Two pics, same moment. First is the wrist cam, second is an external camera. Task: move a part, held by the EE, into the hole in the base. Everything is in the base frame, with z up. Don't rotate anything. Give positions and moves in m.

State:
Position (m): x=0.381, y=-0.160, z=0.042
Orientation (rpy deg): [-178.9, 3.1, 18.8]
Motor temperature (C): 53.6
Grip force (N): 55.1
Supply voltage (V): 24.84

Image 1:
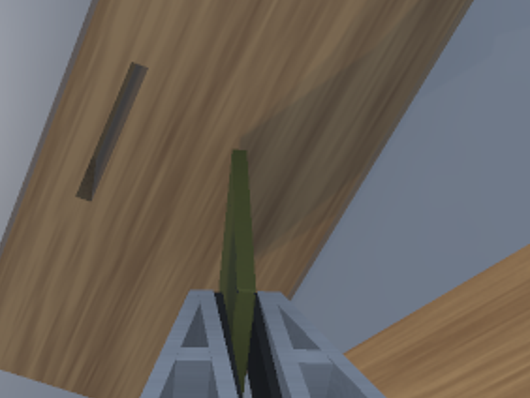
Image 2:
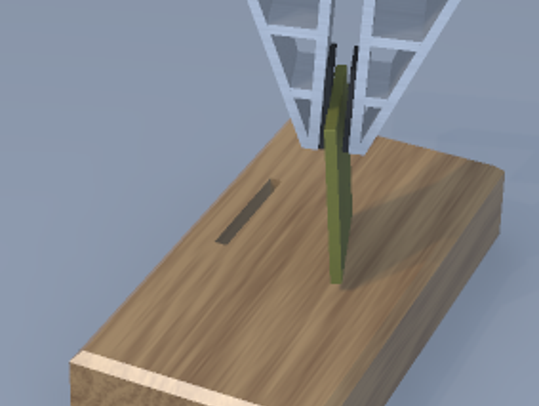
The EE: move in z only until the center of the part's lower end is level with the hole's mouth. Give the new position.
x=0.381, y=-0.160, z=0.040

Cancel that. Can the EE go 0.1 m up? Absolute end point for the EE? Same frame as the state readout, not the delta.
x=0.381, y=-0.160, z=0.142
